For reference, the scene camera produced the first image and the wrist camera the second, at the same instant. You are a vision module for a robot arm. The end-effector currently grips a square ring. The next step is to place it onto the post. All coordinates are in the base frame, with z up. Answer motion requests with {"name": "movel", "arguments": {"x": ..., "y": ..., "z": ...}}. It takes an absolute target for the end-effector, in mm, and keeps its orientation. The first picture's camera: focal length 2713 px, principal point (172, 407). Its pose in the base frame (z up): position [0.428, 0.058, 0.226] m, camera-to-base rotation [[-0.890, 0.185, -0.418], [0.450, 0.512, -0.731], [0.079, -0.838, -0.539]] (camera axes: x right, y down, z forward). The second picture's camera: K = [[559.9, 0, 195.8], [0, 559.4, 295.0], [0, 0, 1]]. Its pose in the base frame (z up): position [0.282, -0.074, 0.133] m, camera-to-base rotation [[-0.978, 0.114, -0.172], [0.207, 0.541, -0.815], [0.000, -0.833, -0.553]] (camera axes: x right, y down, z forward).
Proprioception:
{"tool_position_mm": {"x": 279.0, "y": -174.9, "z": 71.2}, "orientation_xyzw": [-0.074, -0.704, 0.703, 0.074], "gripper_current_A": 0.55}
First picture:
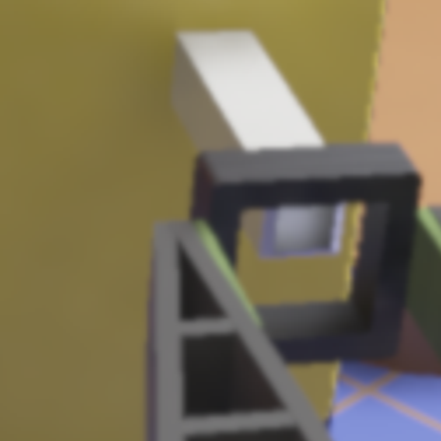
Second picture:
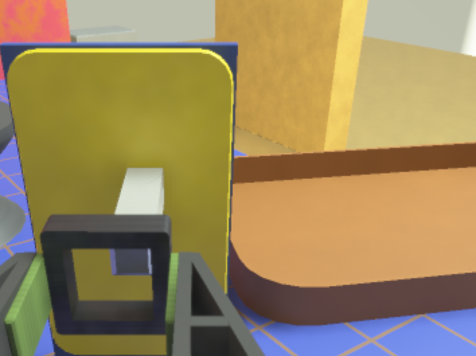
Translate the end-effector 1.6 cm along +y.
{"name": "movel", "arguments": {"x": 279.0, "y": -158.9, "z": 71.2}}
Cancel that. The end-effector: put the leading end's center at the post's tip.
{"name": "movel", "arguments": {"x": 274.9, "y": -177.9, "z": 70.9}}
